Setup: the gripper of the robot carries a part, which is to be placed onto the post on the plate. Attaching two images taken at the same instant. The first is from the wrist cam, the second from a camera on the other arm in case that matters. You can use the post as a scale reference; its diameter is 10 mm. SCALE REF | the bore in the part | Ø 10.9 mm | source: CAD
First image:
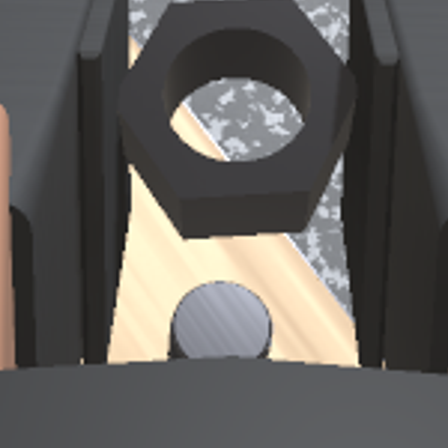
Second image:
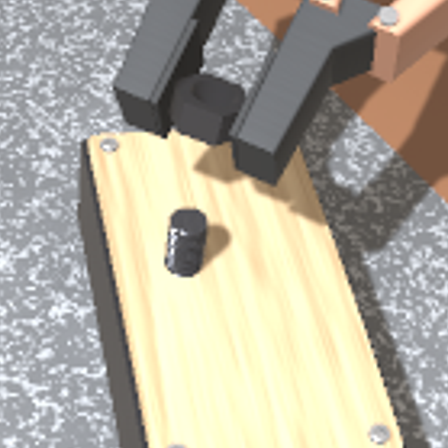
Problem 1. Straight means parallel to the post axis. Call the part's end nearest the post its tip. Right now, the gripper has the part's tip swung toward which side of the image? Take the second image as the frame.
Left

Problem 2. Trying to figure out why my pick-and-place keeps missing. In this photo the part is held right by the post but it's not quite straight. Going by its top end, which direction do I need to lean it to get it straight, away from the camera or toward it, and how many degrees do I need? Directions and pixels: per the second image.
Toward the camera, 8.2°

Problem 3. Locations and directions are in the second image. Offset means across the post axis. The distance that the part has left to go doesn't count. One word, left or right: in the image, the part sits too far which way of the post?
right

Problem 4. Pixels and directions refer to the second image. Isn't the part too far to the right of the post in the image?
Yes

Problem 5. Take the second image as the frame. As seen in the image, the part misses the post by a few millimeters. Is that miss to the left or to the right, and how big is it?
To the right, 0.9 mm
